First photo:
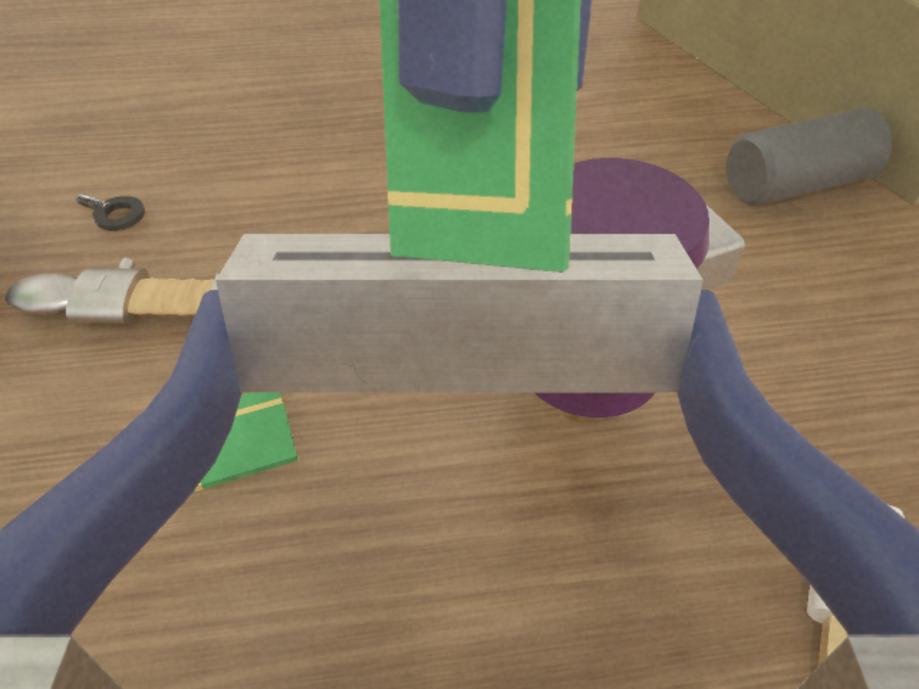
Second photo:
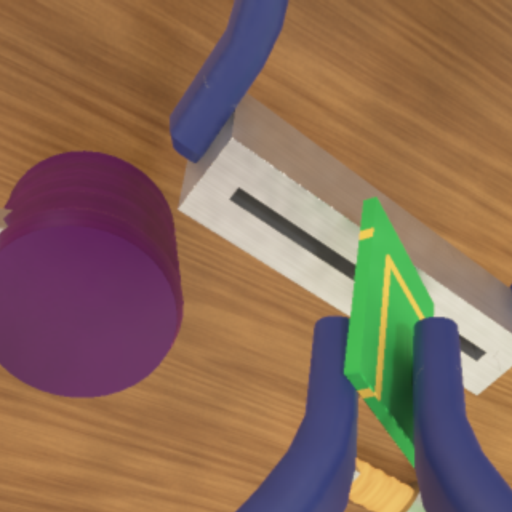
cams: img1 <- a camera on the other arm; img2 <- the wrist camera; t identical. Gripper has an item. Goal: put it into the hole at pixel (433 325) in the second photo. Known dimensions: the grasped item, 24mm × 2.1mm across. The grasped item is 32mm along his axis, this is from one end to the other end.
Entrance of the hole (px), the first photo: (361, 256)
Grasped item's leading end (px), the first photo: (475, 262)
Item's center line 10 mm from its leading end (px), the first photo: (475, 182)
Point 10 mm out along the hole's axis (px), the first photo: (355, 188)
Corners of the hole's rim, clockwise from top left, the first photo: (276, 251), (448, 251), (448, 260), (272, 260)
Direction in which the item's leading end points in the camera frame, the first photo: [0.01, 0.94, 0.34]
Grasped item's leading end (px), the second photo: (401, 254)
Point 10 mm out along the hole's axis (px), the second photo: (442, 362)
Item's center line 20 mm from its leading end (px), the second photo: (394, 354)
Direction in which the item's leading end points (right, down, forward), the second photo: [0.06, -0.80, 0.60]
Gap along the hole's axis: 3.4 mm
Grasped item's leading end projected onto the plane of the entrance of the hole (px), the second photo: (398, 242)
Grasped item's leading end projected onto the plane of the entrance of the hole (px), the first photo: (475, 286)

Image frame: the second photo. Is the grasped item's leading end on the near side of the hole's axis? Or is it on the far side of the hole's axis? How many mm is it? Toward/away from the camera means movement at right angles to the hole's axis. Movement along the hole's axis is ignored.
17.9 mm to the near side

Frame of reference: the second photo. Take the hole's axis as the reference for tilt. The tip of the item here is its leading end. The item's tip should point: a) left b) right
a

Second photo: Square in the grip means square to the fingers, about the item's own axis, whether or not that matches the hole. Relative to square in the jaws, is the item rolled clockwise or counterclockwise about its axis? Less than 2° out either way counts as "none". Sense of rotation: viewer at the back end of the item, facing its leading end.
Counterclockwise

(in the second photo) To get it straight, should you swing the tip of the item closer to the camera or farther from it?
farther

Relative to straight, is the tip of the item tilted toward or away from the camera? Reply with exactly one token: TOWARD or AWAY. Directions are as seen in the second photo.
TOWARD

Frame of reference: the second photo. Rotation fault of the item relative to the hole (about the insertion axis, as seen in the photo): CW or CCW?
CW

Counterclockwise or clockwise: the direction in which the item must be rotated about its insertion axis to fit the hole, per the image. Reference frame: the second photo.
counterclockwise

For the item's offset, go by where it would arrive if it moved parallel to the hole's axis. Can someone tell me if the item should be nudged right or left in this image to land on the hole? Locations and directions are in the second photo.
It should be nudged right.

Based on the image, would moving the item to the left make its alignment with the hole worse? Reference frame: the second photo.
Yes
